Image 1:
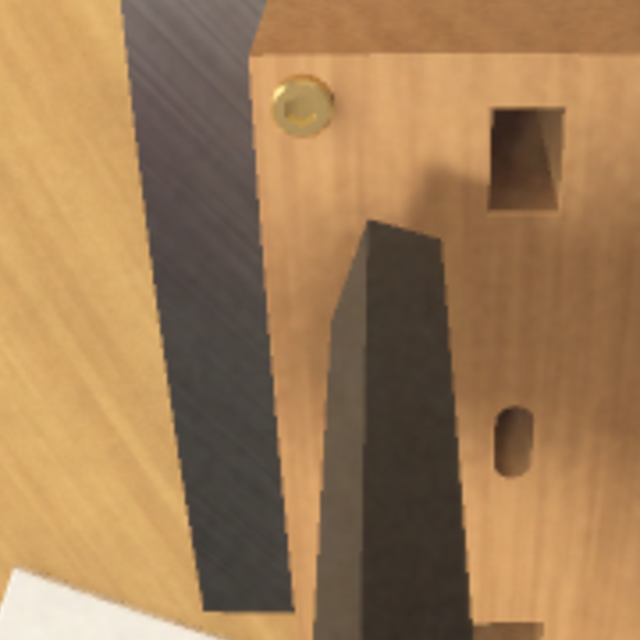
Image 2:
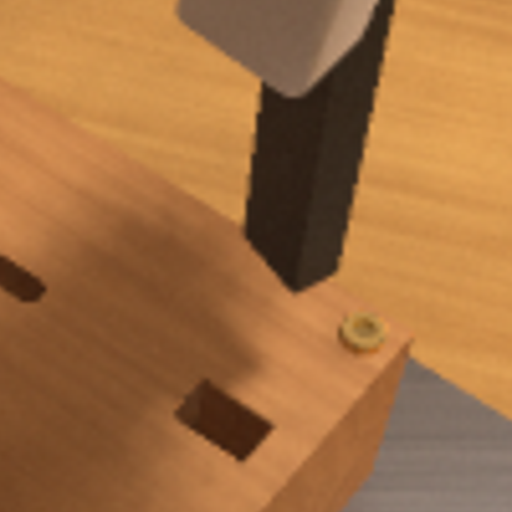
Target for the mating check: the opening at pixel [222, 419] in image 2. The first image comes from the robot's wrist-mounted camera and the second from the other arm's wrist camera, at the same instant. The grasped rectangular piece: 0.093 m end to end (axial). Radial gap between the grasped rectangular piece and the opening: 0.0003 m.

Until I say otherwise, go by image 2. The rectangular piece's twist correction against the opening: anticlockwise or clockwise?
The twist correction is anticlockwise.

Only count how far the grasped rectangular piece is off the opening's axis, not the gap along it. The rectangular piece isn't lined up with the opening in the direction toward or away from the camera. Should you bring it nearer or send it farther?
Nearer

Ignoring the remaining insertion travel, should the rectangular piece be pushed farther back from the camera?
No.

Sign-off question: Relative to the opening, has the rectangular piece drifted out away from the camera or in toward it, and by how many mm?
Out away from the camera, 14.2 mm

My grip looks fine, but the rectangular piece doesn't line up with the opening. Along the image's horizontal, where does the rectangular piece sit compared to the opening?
To the right of it.
